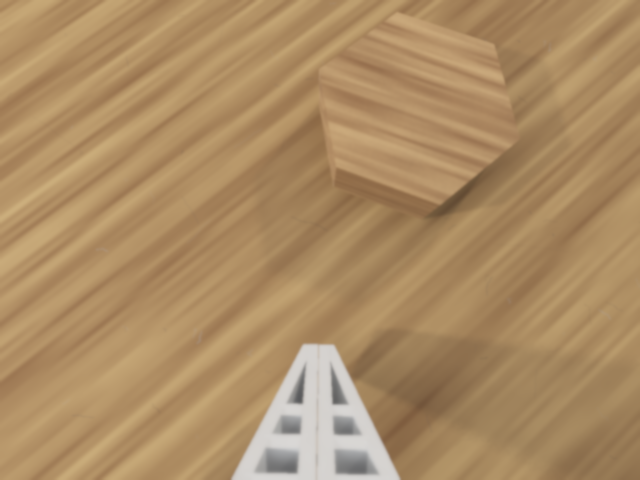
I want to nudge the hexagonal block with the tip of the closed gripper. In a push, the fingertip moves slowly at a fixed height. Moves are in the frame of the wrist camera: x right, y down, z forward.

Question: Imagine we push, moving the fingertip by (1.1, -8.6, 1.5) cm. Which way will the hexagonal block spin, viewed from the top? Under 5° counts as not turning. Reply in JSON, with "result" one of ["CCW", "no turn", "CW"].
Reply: {"result": "CW"}
